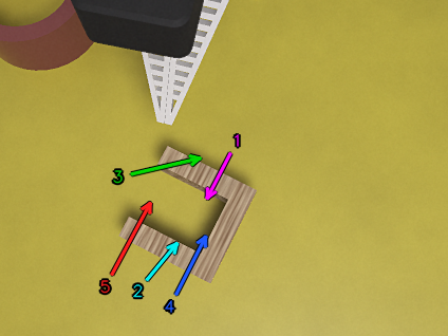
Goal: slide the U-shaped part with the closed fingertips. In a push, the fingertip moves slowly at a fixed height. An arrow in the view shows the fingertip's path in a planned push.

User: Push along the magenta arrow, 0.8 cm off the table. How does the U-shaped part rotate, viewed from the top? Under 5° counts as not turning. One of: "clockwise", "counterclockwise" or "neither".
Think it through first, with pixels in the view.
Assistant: The push goes from (230, 153) to (207, 197).
In the view, it goes mostly down.
The center of mass is at (197, 218).
The push's line passes through the center of mass.
Pushing down, through the center of mass, slides it with almost no turn.
Answer: neither
